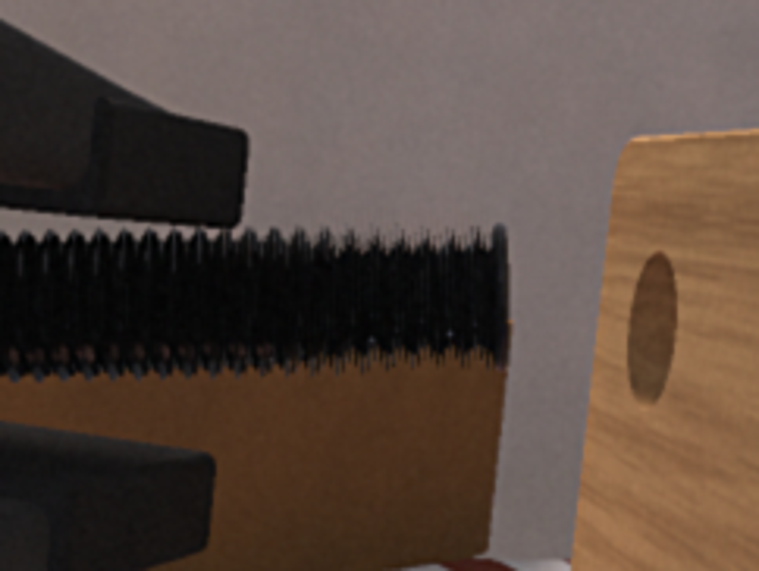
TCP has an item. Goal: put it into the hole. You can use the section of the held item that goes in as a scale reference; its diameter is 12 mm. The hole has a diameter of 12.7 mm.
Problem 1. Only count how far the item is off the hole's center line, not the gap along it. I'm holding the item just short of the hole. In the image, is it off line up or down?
up

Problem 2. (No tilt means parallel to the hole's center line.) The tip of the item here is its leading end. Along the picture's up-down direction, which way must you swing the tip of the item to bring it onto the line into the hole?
Downward

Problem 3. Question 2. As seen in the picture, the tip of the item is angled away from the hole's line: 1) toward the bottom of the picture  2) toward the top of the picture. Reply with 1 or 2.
2

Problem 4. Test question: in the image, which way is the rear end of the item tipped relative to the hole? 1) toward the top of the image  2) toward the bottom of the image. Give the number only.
2

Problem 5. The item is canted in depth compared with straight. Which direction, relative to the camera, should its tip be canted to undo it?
Away from the camera

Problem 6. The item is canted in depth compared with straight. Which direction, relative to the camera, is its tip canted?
Toward the camera

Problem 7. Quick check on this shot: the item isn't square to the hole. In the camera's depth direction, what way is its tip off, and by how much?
Toward the camera, 10.5°

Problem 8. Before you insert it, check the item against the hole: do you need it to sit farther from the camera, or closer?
Farther

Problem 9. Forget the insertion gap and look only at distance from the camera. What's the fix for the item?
Move it away from the camera.

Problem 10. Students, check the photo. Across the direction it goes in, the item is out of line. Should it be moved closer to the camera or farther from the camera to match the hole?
Farther
